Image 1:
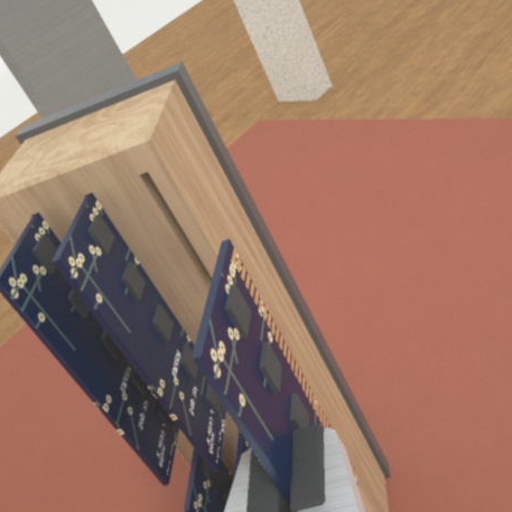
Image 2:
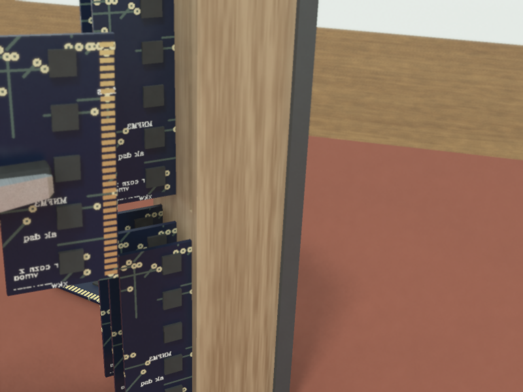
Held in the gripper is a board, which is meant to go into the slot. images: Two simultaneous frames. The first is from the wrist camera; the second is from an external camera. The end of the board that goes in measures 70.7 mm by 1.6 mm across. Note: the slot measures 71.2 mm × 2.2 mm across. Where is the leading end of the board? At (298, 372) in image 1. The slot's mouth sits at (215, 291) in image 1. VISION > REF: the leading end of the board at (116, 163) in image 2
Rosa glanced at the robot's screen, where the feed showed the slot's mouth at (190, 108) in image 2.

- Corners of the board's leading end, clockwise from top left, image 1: (225, 246), (232, 244), (355, 470), (348, 472)
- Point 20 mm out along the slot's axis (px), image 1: (205, 347)
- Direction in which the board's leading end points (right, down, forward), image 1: [0.04, -0.55, 0.83]
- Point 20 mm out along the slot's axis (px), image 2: (127, 115)
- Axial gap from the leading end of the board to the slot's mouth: 30 mm
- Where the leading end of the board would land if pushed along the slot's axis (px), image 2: (216, 148)
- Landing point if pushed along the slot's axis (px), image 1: (298, 284)

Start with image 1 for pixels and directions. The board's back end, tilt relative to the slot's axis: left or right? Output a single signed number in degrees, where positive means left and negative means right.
2.6

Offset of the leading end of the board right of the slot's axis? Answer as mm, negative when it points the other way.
20

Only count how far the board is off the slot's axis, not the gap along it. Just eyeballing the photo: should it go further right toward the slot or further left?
It should go further left.

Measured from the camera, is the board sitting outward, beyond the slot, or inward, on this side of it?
Inward

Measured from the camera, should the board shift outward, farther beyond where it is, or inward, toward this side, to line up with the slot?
Outward

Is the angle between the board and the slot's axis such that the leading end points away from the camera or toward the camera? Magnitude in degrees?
Away, 0.9 degrees

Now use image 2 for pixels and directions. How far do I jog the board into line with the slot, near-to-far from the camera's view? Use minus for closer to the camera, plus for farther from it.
+16 mm
